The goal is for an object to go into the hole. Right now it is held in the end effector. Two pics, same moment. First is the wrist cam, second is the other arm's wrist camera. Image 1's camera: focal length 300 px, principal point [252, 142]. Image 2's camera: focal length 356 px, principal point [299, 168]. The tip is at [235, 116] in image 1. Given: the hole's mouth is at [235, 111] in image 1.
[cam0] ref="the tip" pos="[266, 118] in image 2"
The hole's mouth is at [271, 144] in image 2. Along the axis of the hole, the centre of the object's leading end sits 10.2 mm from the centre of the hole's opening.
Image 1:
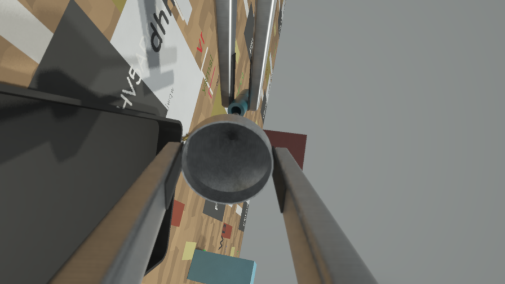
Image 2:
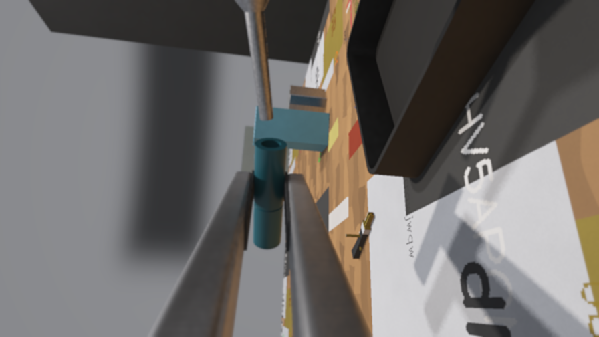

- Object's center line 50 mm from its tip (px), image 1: [230, 145]
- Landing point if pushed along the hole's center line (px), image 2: [265, 143]
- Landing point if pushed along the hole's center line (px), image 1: [238, 112]

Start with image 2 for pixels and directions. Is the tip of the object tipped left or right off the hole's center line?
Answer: Right

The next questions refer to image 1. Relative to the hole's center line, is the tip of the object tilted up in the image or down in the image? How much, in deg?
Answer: Up, 1°

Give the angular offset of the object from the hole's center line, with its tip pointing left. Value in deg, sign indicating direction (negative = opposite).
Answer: 8

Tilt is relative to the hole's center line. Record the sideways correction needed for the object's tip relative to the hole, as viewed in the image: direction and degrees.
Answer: Right, 8°
